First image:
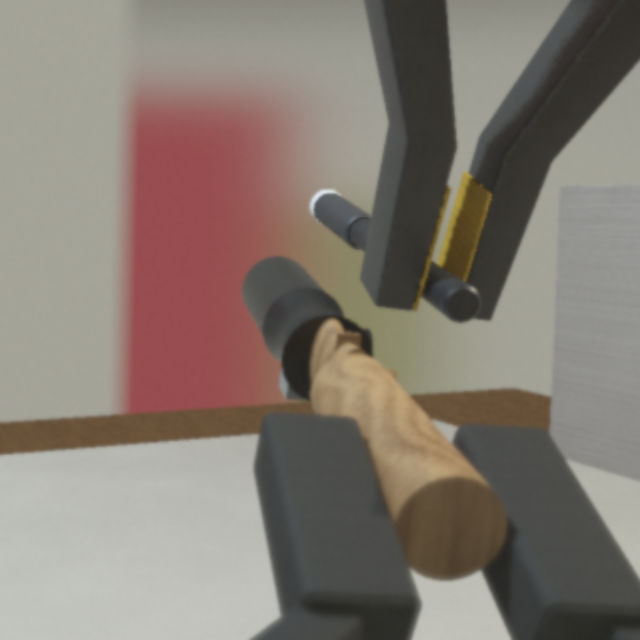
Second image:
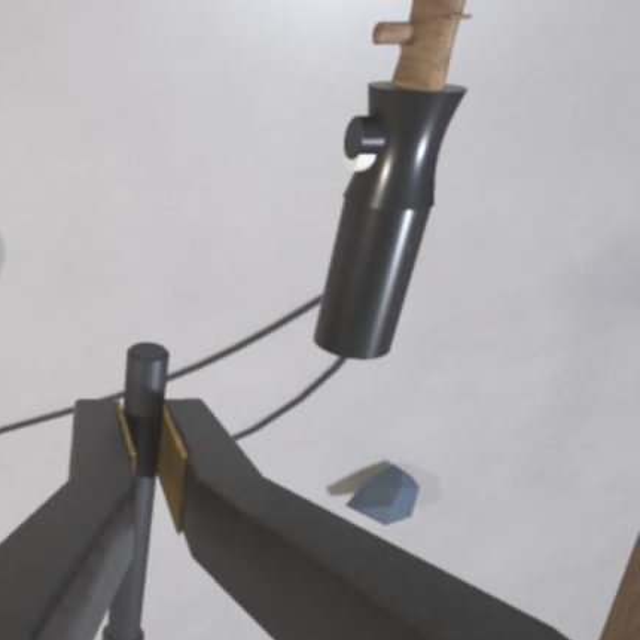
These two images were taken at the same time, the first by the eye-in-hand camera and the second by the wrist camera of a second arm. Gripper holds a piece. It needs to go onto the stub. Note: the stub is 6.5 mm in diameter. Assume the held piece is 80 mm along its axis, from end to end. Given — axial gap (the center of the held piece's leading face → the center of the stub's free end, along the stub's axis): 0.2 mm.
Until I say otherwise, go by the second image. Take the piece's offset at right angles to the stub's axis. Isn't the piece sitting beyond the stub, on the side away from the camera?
Yes

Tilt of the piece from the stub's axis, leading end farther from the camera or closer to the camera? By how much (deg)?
0°

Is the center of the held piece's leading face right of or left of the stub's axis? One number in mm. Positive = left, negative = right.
-29.5

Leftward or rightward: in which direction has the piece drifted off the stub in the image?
Rightward
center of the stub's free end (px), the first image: (463, 304)
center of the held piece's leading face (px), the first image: (276, 289)
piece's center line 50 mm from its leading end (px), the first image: (356, 400)
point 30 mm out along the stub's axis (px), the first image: (545, 363)
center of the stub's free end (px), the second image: (148, 349)
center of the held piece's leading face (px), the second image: (350, 344)
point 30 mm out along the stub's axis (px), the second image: (167, 138)
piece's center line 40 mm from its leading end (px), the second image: (426, 49)
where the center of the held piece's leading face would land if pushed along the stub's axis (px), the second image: (350, 345)
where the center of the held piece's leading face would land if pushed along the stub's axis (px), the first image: (276, 289)
